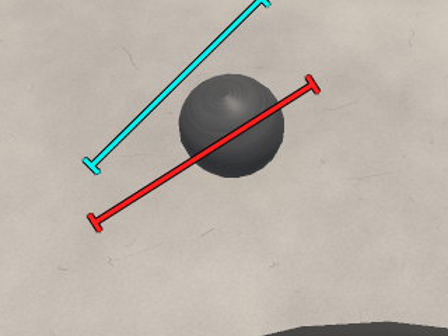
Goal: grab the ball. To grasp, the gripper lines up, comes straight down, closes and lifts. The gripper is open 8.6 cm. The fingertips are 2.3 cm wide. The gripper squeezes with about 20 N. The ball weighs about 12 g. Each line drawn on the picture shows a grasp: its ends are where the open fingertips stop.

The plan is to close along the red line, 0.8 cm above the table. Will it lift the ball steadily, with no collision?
Yes
